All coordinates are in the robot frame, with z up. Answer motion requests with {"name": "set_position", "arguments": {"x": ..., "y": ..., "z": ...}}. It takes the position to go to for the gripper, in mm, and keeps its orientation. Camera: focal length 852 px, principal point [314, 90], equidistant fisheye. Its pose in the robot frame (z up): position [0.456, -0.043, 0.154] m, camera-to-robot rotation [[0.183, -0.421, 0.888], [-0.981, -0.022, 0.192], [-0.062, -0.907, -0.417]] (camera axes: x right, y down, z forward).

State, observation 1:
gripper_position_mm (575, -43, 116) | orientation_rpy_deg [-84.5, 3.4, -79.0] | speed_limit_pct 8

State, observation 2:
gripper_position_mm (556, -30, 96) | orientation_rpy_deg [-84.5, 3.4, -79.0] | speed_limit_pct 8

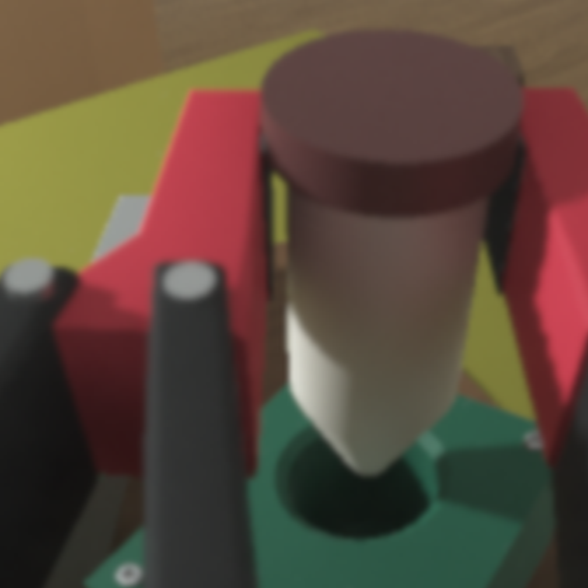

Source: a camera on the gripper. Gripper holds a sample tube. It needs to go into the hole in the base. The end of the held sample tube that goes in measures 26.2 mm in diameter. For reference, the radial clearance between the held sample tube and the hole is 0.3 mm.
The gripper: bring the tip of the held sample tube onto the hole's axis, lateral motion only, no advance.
{"name": "set_position", "arguments": {"x": 554, "y": -29, "z": 96}}
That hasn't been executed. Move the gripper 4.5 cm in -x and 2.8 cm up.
{"name": "set_position", "arguments": {"x": 511, "y": -30, "z": 124}}
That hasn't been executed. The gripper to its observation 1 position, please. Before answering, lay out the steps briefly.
Now at (556, -30, 96)
Move by (19, -13, 20)
x: 556 + 19 = 575
y: -30 - 13 = -43
z: 96 + 20 = 116
So: {"name": "set_position", "arguments": {"x": 575, "y": -43, "z": 116}}
